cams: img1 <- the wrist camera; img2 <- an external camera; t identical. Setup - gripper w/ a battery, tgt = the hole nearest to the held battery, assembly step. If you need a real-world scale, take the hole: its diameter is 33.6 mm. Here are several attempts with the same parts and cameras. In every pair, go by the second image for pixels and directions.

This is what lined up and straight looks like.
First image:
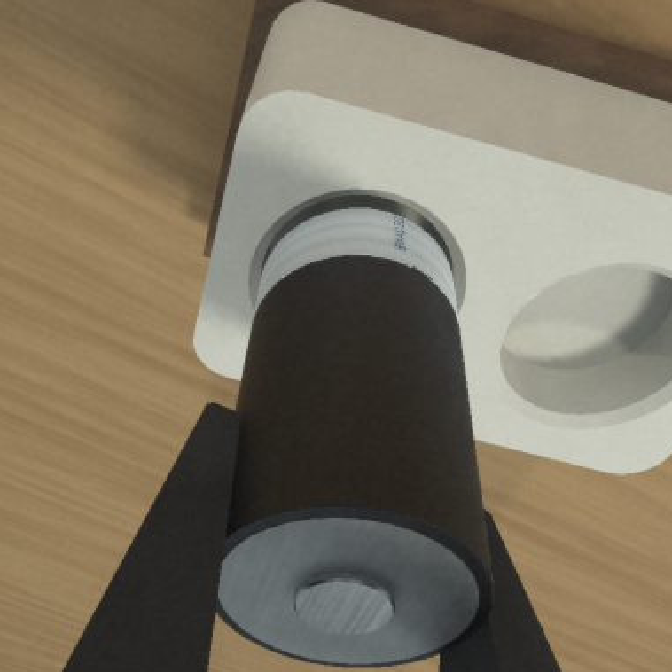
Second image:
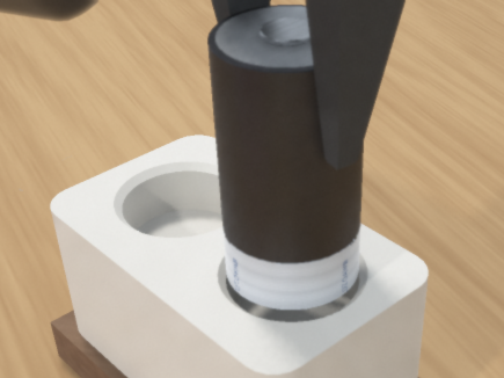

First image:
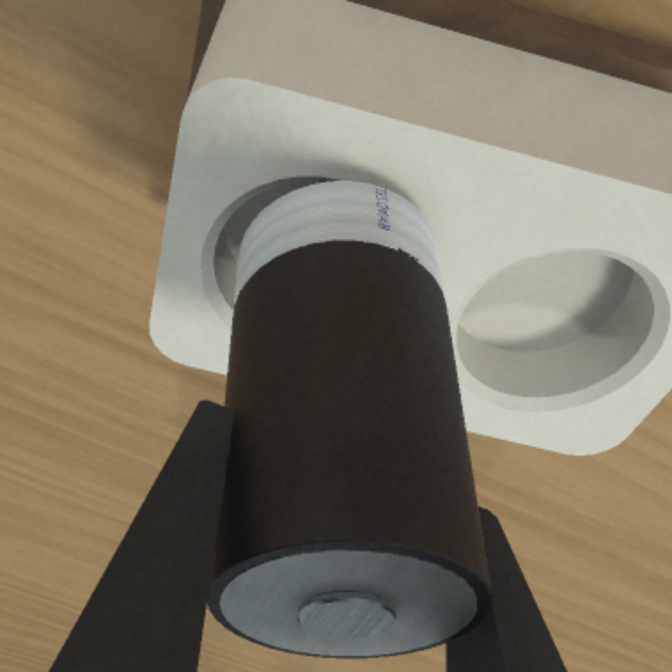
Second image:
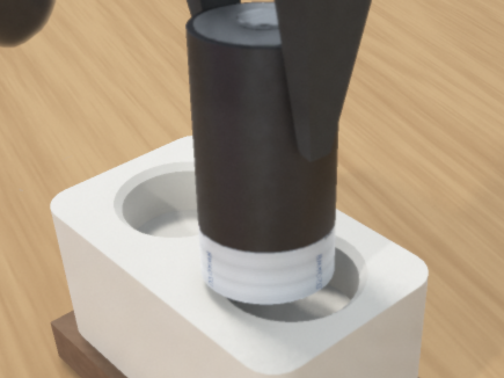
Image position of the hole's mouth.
(292, 271)
